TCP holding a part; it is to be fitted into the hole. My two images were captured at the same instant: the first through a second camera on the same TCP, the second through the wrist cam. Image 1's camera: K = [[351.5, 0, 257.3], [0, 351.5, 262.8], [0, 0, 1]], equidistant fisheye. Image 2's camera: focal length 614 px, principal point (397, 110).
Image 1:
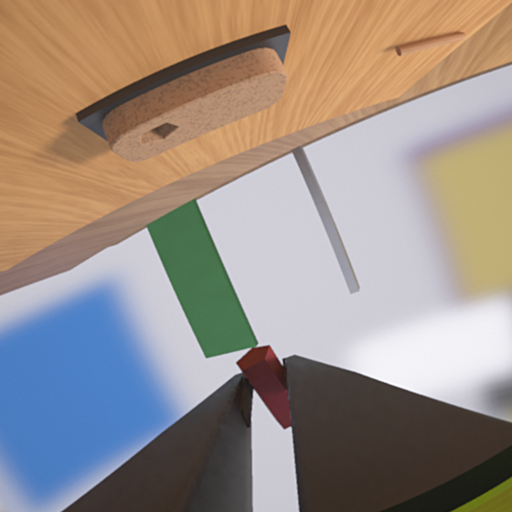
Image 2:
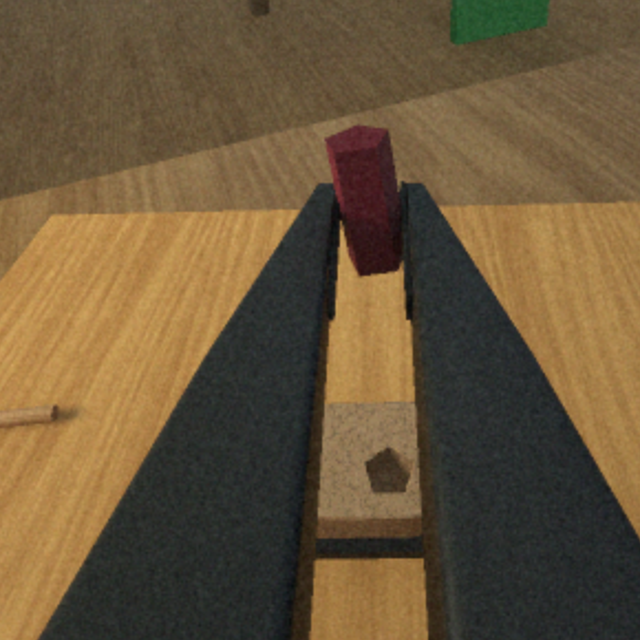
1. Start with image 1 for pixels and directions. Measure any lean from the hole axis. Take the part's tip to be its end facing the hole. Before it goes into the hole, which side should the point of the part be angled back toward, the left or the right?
It should be angled back toward the right.
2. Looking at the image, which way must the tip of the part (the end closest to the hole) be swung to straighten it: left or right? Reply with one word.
right
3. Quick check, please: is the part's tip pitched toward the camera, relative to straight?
Yes
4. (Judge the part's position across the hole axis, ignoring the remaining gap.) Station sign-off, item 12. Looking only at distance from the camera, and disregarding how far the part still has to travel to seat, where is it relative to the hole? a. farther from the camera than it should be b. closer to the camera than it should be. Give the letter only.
b
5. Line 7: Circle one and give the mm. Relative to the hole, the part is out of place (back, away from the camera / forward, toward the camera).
Forward, toward the camera, 1 mm
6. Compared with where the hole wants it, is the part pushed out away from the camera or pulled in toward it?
Pulled in
